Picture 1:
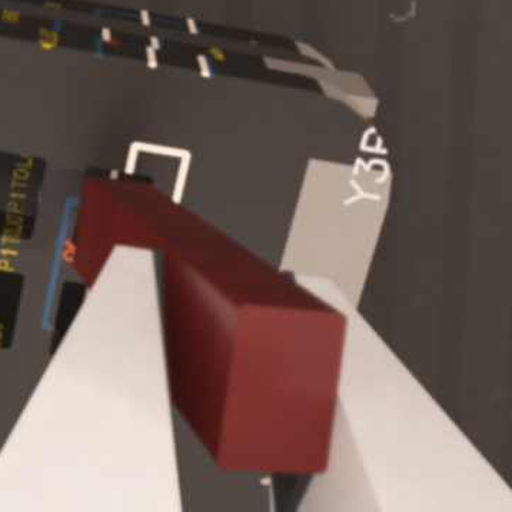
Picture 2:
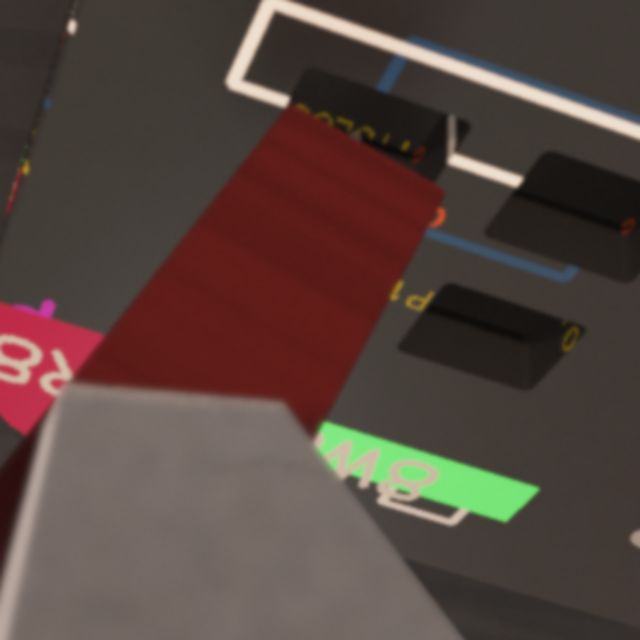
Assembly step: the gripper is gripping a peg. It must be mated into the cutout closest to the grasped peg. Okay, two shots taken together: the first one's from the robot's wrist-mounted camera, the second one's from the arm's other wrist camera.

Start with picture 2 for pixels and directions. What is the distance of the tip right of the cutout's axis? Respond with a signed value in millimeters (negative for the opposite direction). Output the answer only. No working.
-1
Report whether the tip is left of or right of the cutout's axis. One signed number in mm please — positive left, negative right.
1
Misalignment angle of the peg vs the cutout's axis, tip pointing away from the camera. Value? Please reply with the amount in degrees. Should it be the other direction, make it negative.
15.1
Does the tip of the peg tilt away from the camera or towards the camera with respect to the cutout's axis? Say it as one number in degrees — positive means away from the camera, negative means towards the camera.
15.1
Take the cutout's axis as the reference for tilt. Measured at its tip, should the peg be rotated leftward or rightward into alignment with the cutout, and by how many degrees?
Leftward, 14.4°
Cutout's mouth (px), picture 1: x=111, y=212
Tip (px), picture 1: x=111, y=225
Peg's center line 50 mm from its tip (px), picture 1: x=224, y=333
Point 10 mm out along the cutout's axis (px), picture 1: x=113, y=246
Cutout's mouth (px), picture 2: x=363, y=142
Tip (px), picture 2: x=339, y=197
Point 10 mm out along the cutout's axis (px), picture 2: x=356, y=231
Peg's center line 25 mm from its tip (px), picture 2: x=225, y=372
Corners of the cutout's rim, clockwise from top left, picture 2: x=306, y=64, x=475, y=123, x=414, y=213, x=257, y=160
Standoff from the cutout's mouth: 7 mm
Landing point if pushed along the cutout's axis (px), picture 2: x=344, y=140
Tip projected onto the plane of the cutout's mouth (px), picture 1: x=111, y=203
